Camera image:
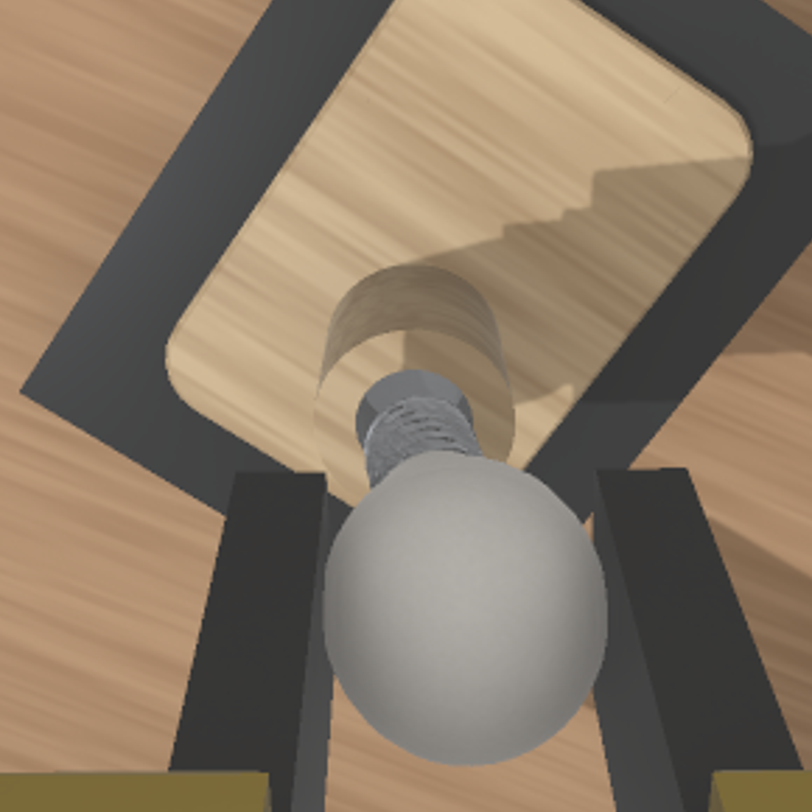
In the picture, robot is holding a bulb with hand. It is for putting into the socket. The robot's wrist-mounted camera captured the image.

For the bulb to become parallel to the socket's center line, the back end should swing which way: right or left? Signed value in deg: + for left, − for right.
7
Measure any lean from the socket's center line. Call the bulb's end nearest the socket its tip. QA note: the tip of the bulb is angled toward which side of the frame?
Left
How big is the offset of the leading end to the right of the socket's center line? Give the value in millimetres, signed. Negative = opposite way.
1
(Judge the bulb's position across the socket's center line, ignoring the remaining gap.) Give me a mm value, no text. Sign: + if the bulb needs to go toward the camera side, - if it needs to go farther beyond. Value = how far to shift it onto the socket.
1
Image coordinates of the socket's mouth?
(414, 424)
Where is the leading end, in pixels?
(419, 445)
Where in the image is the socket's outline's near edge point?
(413, 369)
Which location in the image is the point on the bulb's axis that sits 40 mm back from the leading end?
(482, 672)
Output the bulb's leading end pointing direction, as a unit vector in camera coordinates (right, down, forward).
[-0.11, -0.23, 0.97]
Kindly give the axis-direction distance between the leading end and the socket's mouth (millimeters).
4 mm
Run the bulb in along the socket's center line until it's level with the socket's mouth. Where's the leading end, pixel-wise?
(418, 431)
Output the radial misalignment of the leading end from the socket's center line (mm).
1 mm
